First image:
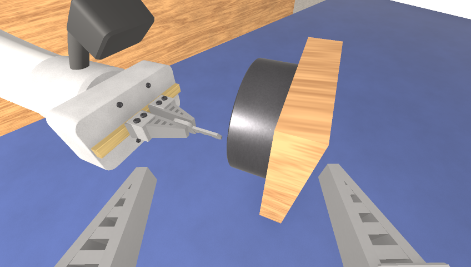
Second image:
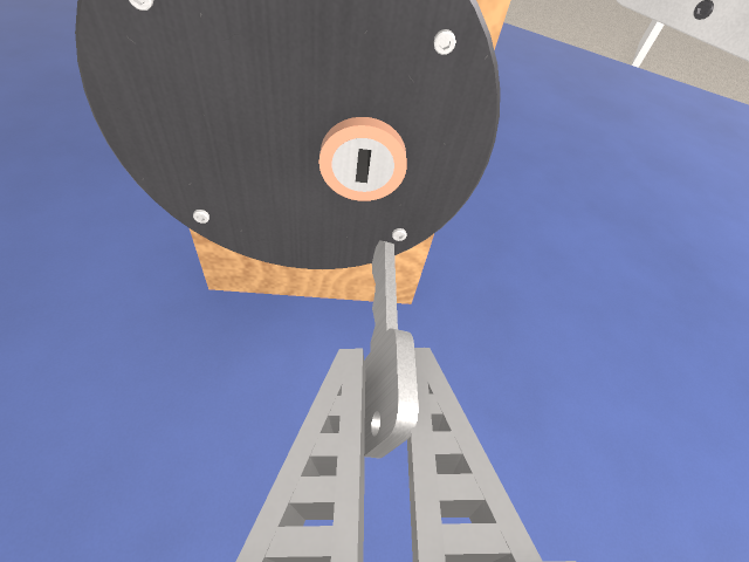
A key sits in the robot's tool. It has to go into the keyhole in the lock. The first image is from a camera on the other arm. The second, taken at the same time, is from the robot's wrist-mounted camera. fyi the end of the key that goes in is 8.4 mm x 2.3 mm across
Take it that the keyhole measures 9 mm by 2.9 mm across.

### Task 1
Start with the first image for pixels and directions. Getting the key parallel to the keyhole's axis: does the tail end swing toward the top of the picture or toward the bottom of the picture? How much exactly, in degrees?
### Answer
0.0°
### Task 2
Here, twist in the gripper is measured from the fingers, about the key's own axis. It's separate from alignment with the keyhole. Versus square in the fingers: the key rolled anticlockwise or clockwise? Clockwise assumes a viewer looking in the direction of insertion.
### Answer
Clockwise
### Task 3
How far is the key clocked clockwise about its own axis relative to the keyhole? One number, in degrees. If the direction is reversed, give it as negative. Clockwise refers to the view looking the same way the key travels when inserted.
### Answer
+14.5
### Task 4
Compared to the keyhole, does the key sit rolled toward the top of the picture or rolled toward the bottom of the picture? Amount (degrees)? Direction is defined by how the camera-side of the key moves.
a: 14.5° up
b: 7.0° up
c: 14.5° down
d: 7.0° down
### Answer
c
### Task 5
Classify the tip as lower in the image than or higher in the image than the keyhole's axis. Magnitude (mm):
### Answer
11.3 mm lower
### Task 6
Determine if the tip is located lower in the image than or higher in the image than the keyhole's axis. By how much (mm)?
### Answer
11.3 mm lower
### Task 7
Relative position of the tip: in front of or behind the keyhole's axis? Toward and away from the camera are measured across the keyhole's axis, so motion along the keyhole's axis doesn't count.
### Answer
Behind
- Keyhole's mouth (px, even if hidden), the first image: (238, 128)
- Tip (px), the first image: (221, 137)
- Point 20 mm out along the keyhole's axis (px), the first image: (215, 121)
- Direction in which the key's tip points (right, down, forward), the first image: [0.92, 0.27, -0.26]
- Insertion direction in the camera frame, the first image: [0.92, 0.27, -0.26]
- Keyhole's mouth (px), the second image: (363, 166)
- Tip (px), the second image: (382, 245)
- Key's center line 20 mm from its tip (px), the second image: (383, 316)
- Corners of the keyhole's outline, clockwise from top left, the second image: (358, 148), (371, 149), (367, 183), (355, 181)
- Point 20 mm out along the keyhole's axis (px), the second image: (361, 225)
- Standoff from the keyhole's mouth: 13.4 mm
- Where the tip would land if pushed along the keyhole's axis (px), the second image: (381, 207)
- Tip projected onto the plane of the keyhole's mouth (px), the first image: (236, 142)
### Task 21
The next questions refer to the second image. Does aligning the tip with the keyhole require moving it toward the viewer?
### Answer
Yes
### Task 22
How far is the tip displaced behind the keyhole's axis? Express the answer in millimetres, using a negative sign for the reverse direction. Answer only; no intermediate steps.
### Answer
+12.1
